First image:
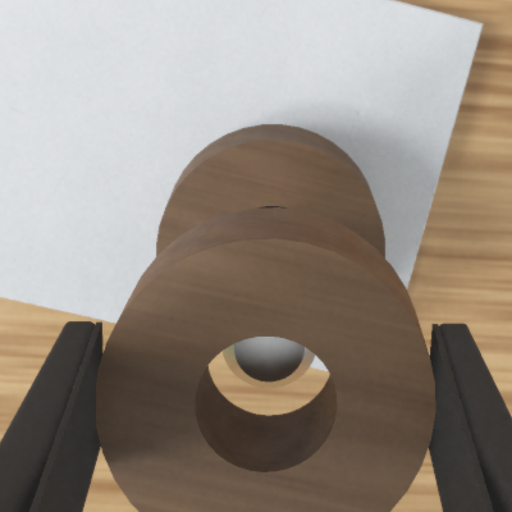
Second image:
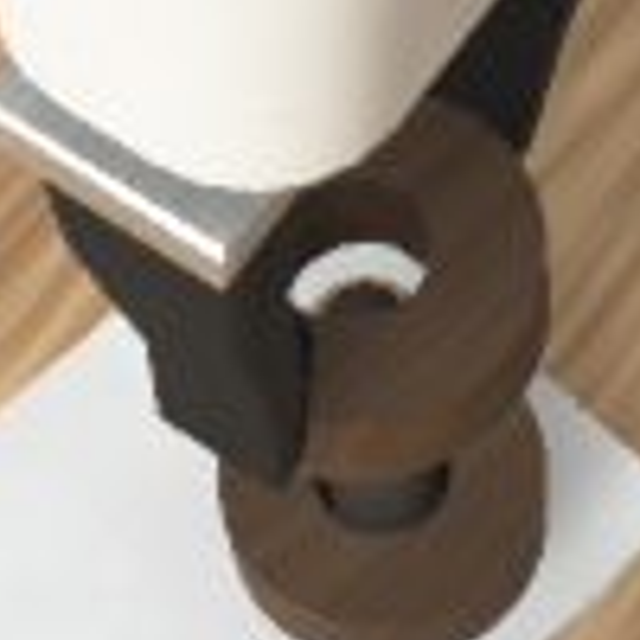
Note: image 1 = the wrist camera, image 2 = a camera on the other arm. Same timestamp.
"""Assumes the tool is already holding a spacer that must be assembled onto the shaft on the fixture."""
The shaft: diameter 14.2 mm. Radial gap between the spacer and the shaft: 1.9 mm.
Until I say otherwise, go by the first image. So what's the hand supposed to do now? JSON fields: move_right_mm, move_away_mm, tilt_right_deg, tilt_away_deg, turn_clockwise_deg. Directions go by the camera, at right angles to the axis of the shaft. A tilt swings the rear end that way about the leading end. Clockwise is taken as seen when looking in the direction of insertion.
{"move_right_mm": -0.1, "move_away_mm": 0.0, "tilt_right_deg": 2, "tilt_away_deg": 1, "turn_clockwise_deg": 0}

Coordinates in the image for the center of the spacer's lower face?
x=270, y=354

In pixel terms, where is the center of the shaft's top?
x=269, y=348

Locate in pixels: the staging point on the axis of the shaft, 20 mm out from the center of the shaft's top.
x=268, y=423

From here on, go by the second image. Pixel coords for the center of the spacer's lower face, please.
x=363, y=311

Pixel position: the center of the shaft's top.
x=363, y=320

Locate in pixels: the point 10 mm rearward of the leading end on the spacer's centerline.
x=354, y=267

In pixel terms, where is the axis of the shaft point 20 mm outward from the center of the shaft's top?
x=352, y=229

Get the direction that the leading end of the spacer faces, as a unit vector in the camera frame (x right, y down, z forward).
[-0.03, 0.46, 0.89]

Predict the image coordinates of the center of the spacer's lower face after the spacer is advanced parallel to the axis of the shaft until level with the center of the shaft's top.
x=364, y=319

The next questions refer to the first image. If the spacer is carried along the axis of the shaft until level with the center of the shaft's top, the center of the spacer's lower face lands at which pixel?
x=270, y=348

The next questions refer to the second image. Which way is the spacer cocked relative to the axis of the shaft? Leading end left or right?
right
